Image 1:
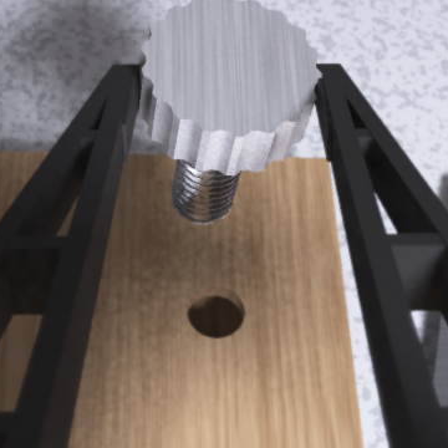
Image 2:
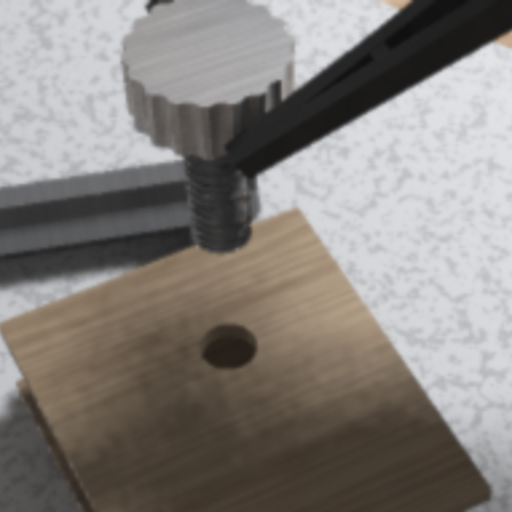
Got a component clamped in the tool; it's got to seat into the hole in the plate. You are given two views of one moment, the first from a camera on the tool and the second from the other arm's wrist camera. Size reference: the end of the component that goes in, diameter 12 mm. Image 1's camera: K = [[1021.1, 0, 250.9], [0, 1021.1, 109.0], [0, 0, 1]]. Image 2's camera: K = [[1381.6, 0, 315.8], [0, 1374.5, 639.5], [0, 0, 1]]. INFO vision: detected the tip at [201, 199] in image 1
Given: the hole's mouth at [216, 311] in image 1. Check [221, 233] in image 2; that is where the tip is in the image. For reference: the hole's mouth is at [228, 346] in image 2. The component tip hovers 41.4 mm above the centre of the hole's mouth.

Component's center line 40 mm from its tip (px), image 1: [231, 64]
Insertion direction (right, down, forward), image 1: [-0.10, 0.62, 0.77]
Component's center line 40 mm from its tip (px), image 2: [208, 50]
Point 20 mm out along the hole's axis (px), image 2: [223, 284]
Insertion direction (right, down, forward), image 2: [0.00, 0.45, 0.89]
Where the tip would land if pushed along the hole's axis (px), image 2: [232, 368]
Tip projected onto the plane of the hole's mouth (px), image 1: [189, 304]
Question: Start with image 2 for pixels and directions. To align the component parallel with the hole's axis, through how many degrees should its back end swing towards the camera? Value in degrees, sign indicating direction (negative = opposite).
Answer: +3
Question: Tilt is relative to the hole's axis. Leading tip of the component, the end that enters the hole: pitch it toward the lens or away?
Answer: Away
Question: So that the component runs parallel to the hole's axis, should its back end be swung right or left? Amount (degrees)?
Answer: 0°
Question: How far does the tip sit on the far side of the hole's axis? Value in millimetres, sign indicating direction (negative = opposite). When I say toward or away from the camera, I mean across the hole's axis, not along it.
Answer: -6
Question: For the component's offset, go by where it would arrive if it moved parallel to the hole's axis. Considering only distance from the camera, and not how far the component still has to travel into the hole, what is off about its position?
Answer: It is too close to the camera
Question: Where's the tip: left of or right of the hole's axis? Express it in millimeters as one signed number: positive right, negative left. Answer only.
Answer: +1
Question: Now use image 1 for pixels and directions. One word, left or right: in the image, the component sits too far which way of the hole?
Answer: left
